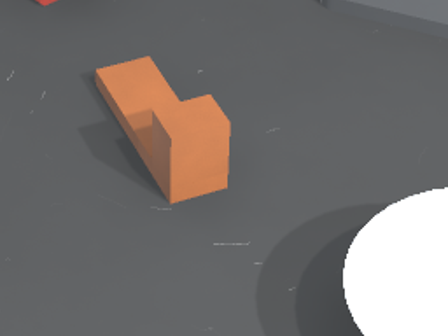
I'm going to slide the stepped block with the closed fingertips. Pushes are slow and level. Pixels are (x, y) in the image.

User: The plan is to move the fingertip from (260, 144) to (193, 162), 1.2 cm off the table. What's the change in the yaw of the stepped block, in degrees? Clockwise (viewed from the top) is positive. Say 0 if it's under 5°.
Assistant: 21
